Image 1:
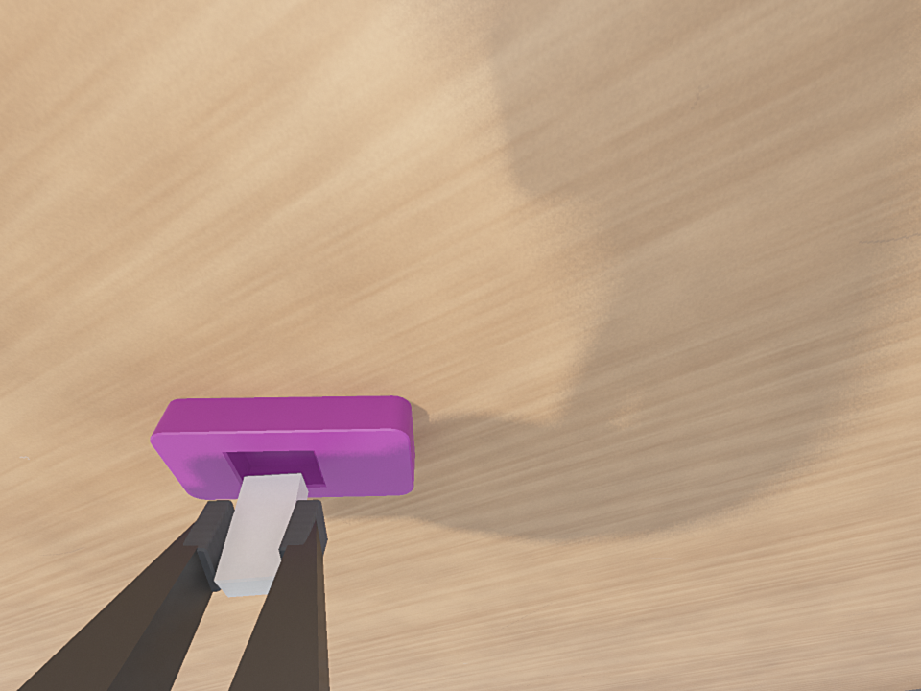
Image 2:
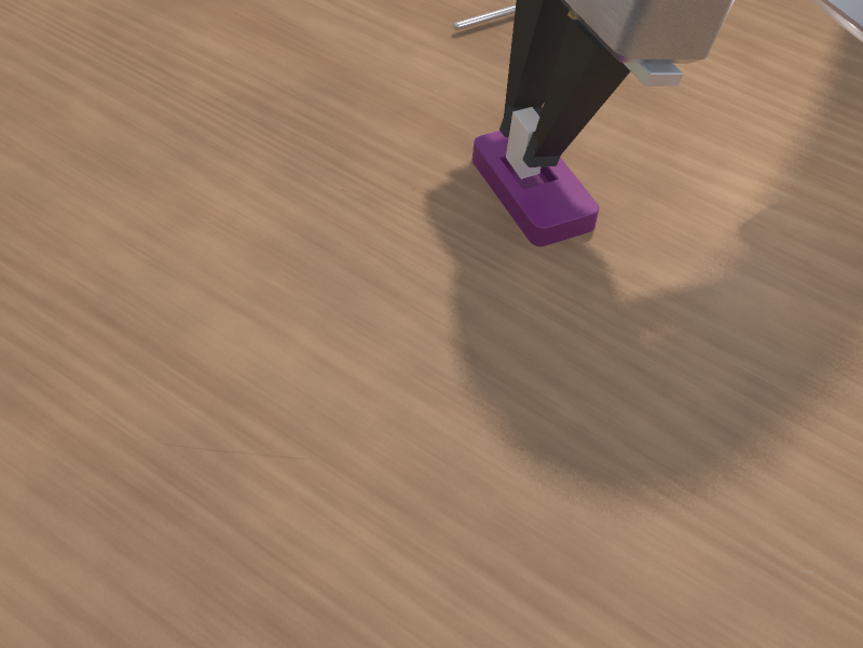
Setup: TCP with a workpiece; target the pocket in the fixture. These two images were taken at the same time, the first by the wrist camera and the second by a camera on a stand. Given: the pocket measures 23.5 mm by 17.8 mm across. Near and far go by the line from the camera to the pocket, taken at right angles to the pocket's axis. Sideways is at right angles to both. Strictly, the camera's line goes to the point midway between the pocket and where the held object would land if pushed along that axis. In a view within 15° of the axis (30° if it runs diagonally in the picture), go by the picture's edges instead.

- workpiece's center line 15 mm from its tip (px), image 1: x=265, y=533
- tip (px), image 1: x=277, y=483
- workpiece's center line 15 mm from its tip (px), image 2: x=526, y=142
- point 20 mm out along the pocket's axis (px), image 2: x=533, y=134
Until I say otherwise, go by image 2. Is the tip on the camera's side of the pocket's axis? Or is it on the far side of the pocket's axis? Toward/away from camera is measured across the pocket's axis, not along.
camera's side
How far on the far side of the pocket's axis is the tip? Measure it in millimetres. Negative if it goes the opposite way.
-1.8
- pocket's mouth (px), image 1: x=276, y=470
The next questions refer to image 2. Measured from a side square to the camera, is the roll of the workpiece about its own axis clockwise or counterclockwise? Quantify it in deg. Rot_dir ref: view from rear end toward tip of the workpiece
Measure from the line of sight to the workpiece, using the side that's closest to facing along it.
35° counterclockwise
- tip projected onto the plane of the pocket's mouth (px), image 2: x=521, y=169
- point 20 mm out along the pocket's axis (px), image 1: x=257, y=539
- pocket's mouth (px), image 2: x=528, y=167
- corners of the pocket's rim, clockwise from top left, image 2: x=500, y=157, x=533, y=148, x=557, y=178, x=523, y=188
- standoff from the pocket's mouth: 1.9 mm
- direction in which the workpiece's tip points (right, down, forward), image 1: [-0.08, -0.68, 0.73]
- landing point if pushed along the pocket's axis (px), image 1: x=279, y=476
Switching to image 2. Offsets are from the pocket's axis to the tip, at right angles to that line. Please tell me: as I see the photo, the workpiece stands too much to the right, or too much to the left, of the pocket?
Too much to the left
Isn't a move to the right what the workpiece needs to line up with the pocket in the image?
Yes
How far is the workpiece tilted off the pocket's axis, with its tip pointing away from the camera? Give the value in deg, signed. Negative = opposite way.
2
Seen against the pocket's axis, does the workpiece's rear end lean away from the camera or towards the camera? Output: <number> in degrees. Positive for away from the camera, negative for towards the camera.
-2
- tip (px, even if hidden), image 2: x=522, y=166
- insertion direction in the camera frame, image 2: [-0.04, 0.65, 0.75]
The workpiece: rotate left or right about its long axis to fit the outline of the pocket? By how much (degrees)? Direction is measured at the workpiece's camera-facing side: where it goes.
0°
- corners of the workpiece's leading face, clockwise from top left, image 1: x=247, y=476, x=300, y=473, x=306, y=489, x=256, y=492
